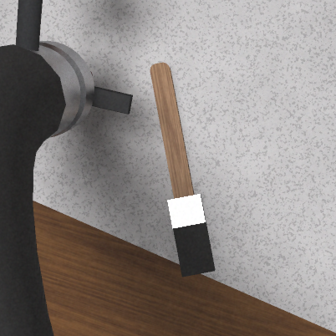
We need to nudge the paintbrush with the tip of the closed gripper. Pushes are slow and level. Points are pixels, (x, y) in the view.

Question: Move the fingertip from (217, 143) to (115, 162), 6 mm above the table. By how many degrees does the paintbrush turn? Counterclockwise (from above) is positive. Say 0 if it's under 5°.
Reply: 43
